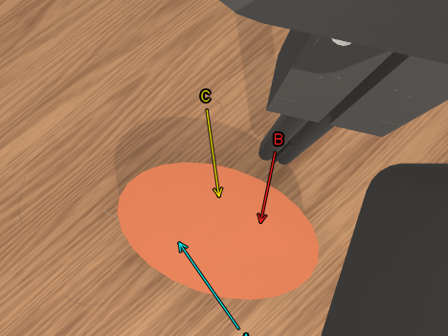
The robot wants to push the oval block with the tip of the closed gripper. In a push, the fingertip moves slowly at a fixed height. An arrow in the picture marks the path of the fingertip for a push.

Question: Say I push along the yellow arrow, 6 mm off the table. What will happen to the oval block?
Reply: It slides along with almost no turn.
